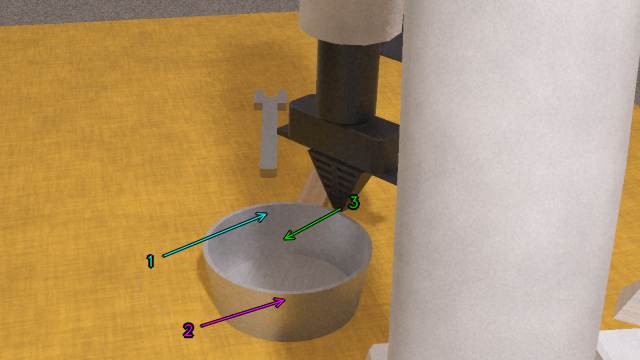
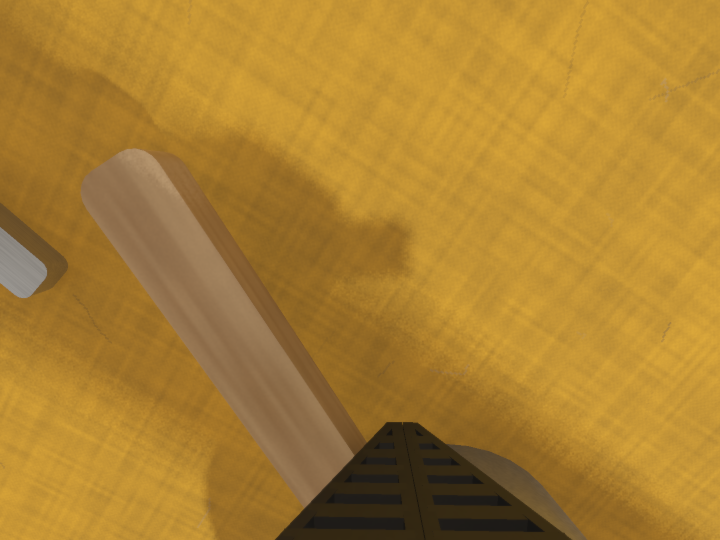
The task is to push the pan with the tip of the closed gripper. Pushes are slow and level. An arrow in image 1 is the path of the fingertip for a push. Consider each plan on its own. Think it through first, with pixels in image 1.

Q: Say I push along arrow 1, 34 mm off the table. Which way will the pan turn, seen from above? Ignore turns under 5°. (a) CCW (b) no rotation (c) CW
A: Center of mass: (291, 268)
Path: (163, 256) to (265, 214)
Looking along the push, its line passes 53 mm left of the center of mass.
Pushing on the left turns it clockwise.
Answer: c

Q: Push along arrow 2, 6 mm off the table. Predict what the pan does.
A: Center of mass: (291, 268)
Path: (201, 325) to (283, 300)
Looking along the push, its line passes 19 mm right of the center of mass.
Pushing on the right turns it counterclockwise.
Answer: It slides, and turns counterclockwise by about 15° (seen from above).
